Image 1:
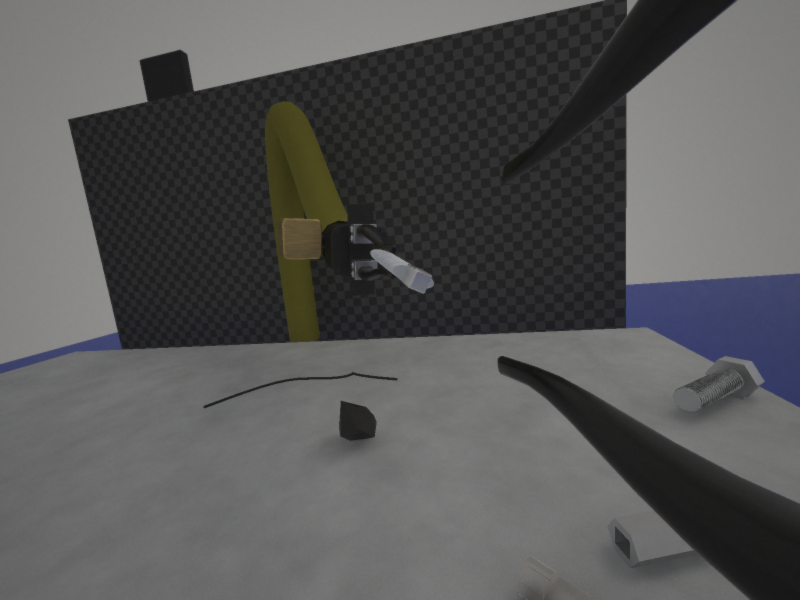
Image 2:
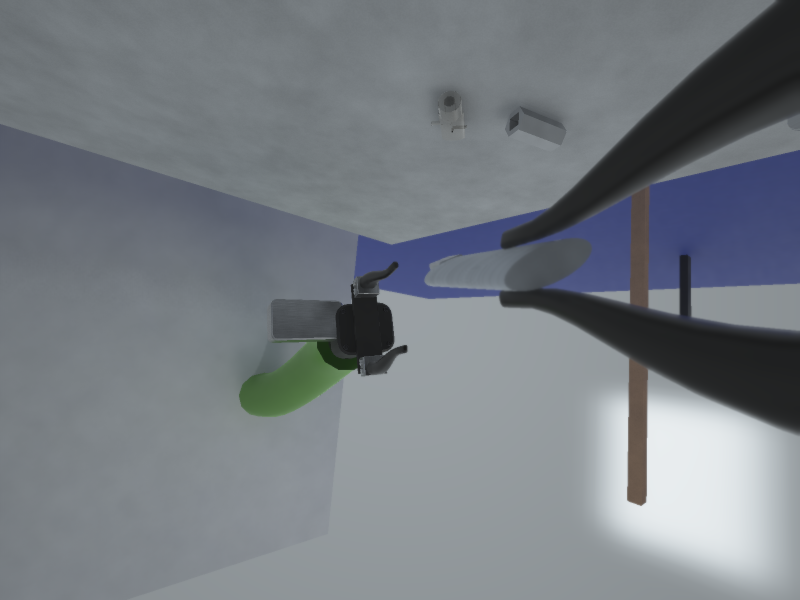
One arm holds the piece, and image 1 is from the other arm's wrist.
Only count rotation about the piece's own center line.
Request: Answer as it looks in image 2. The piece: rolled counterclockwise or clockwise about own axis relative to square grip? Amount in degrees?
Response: counterclockwise, 24°
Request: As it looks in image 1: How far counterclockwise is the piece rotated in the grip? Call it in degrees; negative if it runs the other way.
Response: -24
